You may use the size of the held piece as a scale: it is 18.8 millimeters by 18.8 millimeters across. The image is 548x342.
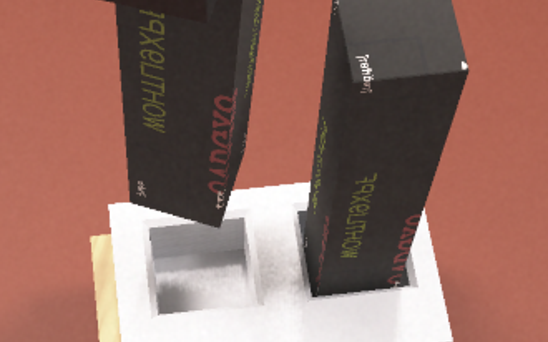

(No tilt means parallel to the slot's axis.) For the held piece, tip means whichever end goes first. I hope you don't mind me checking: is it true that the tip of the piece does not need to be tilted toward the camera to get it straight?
No
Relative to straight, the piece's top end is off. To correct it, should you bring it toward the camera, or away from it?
away
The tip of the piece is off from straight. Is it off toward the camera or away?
away
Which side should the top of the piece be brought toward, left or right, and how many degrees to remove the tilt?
Left, 4°
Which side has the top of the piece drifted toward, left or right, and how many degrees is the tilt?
Right, 4°
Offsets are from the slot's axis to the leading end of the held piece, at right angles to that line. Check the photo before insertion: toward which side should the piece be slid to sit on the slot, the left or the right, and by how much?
The right, 1.4 mm
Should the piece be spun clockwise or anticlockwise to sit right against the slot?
anticlockwise
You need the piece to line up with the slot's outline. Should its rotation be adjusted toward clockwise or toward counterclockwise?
It should be adjusted toward counterclockwise.
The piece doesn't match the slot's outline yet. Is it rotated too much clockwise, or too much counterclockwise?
It's rotated too much clockwise.
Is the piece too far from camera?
Yes
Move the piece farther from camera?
No
